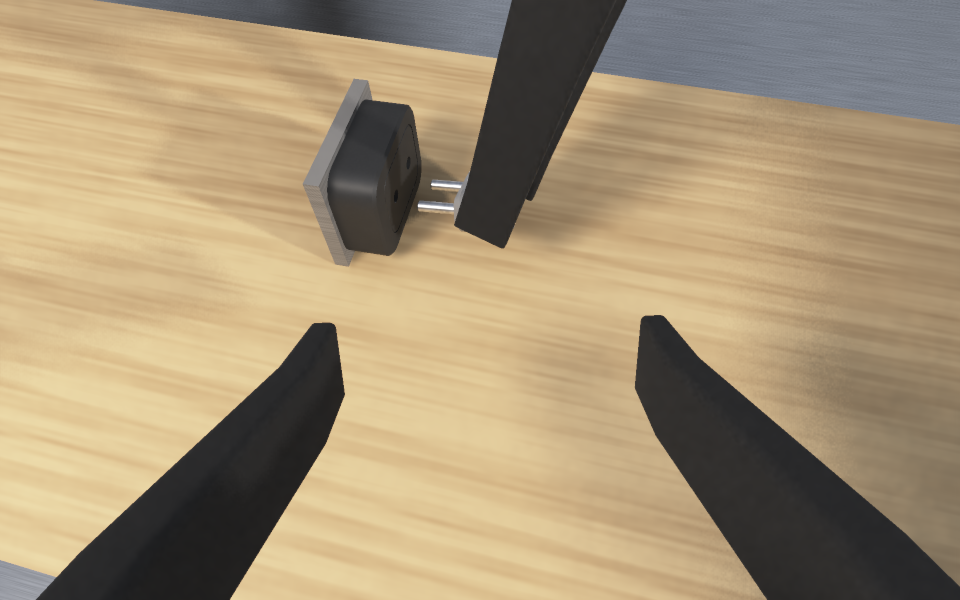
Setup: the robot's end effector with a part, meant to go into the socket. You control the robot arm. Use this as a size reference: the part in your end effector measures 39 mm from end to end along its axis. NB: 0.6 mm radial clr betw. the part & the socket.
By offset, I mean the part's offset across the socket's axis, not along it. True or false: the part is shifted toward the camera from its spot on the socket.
True
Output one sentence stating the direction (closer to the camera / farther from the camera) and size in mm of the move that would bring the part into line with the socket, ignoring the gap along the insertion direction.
Move it 5.5 mm farther from the camera.
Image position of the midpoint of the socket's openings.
(402, 179)
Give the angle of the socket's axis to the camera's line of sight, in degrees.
73.2 degrees
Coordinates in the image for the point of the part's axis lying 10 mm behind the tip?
(448, 196)
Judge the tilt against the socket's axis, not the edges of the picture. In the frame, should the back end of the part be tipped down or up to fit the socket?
down
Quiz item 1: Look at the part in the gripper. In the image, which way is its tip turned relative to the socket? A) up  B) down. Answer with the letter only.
B
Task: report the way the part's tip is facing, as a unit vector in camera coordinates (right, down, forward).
[-0.98, -0.11, 0.17]
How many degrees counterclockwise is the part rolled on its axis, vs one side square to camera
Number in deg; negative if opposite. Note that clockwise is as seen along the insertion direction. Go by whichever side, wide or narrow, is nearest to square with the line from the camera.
28.4
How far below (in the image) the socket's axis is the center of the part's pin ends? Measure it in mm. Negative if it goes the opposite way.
5.0
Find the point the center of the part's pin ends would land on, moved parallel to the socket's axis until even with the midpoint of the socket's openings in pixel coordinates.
(397, 190)
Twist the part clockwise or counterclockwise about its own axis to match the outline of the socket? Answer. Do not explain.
counterclockwise
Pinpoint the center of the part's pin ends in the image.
(425, 194)
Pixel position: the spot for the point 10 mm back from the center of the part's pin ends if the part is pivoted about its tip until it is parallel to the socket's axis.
(448, 198)
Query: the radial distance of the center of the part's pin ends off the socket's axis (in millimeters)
7.4 mm
